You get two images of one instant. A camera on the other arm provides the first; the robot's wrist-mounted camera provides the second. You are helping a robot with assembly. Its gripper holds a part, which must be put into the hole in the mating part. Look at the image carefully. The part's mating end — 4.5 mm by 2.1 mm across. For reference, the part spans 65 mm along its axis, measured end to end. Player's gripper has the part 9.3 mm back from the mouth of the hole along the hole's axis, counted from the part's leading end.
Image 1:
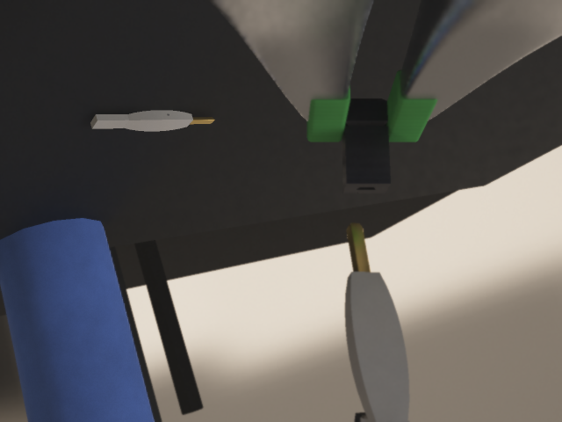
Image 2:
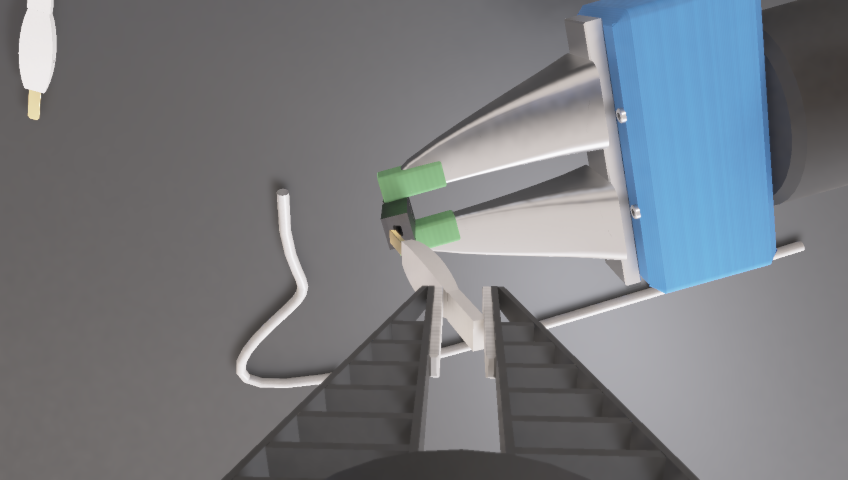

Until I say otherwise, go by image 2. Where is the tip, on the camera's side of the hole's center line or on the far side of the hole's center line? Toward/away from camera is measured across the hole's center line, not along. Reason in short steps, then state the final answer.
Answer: Image 2: tip at (391, 234), hole at (398, 231)
Image 1: tip at (354, 224), hole at (366, 188)
Let g be the gap along the axis, d the offset away from image 2's camera, and s the offset to the right in image 2
s ≈ -2.1 mm
In image 2 it looks 1.0 mm out along the axis: 0.37 g + 0.93 d + 0.01 s = 1.0
In image 1 it looks 9.2 mm out along the axis: 0.96 g + 0.12 d - 0.25 s = 9.2
Solving: g = 9.4 mm, d = -2.6 mm
=> camera's side

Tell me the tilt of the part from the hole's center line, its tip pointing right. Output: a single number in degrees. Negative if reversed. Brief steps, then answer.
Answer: Tip at (391, 234)
50 mm back along its center line: (453, 305)
If it were straight, that would be at (386, 310)
The difference has a component of 67.3 px right
At about 4.06 px/mm, that's 67.3 / 4.06 = 16.6 mm
Its rear end leans asin(16.6 / 50) = 19° that way, so its tip points left
=> -19

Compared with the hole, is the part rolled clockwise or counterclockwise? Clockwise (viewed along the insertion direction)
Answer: clockwise
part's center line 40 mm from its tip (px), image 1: (381, 377)
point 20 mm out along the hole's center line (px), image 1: (368, 264)
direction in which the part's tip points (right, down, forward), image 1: [-0.08, -0.84, 0.54]
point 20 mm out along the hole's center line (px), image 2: (397, 256)
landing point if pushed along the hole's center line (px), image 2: (392, 223)
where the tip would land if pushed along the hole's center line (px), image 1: (353, 189)
